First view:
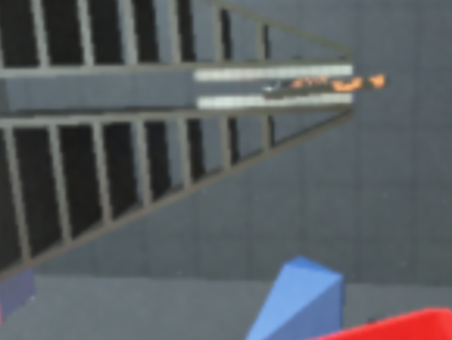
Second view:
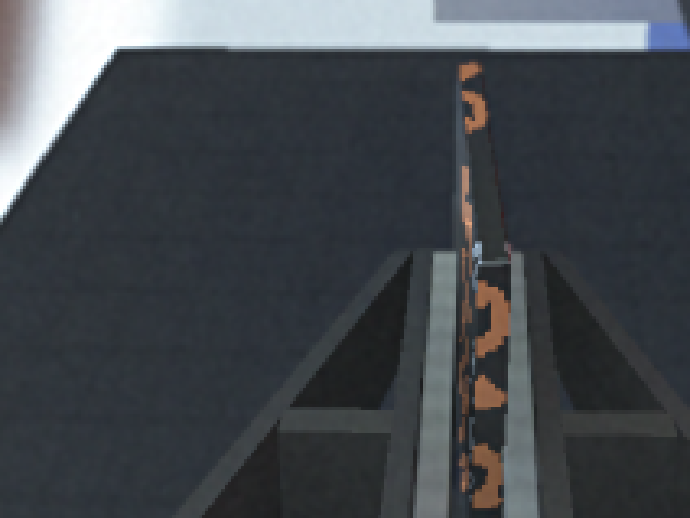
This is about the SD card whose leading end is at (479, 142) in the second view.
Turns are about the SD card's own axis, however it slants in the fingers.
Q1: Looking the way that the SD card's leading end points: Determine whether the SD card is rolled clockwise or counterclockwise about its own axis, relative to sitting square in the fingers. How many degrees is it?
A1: Clockwise, 5°
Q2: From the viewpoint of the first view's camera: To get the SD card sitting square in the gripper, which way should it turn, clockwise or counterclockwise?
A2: Clockwise
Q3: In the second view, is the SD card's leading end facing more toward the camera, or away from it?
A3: Toward
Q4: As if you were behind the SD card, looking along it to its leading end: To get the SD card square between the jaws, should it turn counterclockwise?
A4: Yes
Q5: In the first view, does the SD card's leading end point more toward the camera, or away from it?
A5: Toward
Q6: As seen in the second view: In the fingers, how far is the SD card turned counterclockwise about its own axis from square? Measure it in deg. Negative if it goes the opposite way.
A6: 5
